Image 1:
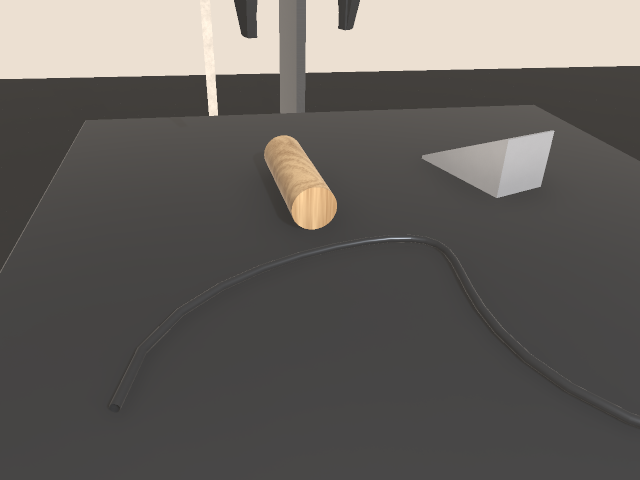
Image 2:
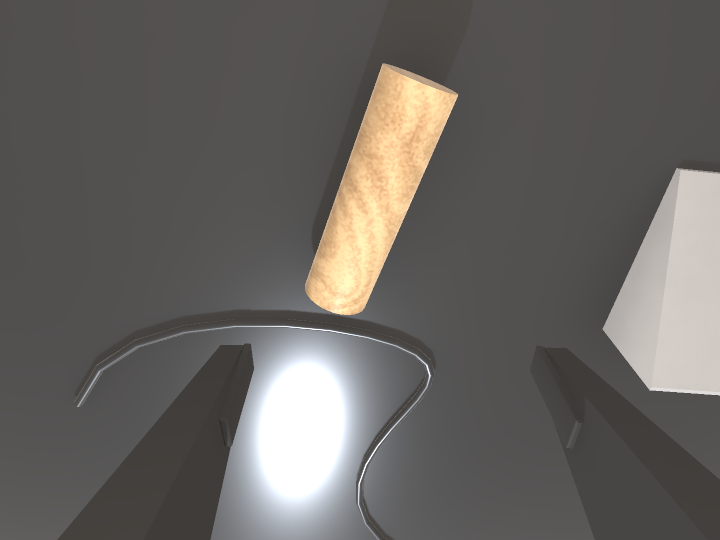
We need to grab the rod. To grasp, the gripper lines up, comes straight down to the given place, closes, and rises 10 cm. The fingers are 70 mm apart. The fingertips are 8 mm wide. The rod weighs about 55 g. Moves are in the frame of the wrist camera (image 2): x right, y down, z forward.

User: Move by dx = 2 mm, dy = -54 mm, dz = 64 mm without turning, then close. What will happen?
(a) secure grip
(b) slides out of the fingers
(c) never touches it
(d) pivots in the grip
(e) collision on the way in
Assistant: c

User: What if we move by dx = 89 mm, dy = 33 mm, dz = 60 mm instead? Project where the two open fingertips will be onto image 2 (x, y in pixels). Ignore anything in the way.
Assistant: [523, 412] and [705, 413]

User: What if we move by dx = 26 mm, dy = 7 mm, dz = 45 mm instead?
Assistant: [357, 351] and [556, 353]

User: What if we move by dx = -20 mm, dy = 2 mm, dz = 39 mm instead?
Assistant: [219, 338] and [427, 340]

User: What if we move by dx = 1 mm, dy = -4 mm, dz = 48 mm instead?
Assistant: [286, 318] and [482, 320]

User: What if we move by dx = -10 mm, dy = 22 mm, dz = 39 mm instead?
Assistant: [249, 398] and [457, 400]

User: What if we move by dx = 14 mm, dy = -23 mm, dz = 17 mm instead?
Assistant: [316, 264] and [559, 267]

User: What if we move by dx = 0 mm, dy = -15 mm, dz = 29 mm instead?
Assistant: [274, 291] and [497, 293]

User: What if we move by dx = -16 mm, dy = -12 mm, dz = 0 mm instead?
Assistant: [189, 308] and [469, 310]
